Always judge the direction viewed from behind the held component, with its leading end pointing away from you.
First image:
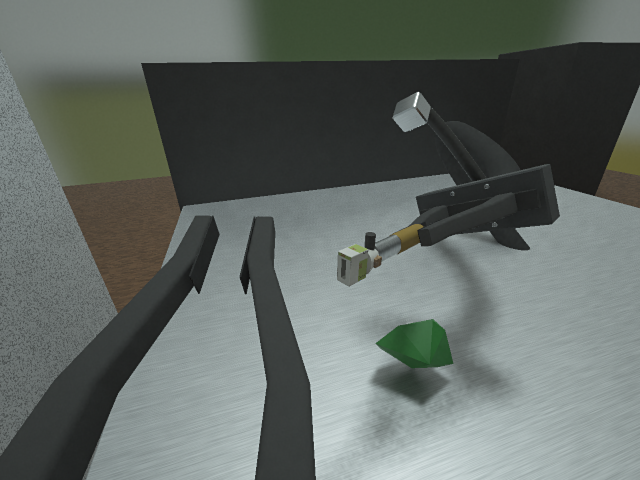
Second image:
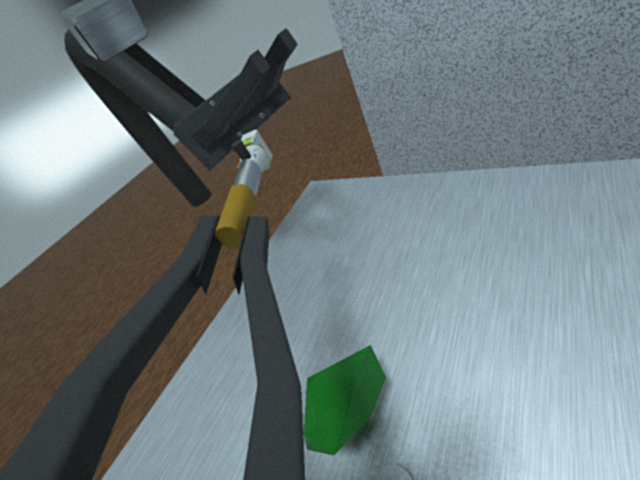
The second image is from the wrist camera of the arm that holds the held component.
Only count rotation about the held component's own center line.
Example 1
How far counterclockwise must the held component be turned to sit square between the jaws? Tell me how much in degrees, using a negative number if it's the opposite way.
-24

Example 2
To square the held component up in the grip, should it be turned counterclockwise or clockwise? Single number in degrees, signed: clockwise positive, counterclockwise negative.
24

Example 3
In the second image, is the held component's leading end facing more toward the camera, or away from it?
Away
